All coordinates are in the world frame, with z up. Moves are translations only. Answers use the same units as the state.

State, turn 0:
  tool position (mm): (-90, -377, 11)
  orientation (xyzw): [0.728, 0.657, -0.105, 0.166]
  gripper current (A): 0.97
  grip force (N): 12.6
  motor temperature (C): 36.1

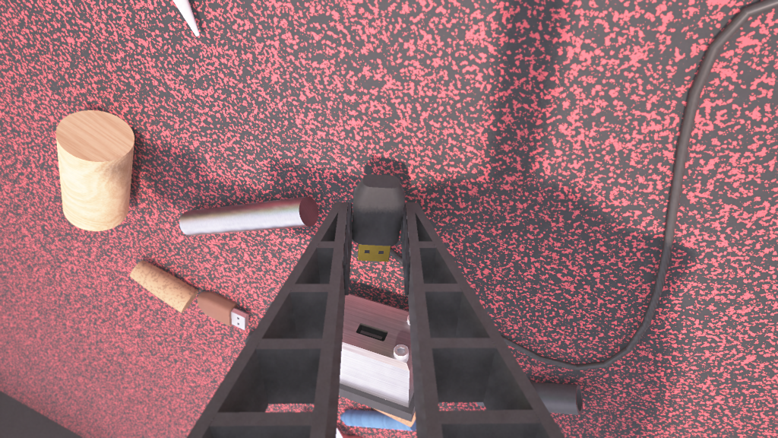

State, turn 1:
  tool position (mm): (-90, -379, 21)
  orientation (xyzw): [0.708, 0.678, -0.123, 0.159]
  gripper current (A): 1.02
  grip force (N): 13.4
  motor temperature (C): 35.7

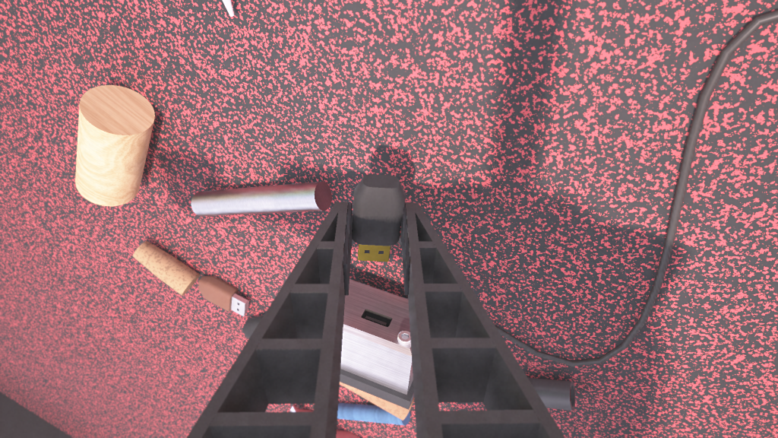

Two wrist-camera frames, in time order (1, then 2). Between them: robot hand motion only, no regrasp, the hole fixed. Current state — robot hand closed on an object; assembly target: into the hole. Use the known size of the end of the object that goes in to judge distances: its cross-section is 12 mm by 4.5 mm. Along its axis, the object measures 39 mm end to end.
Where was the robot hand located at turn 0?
(-90, -377, 11)
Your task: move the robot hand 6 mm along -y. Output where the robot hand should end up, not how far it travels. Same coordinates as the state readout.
(-90, -385, 21)
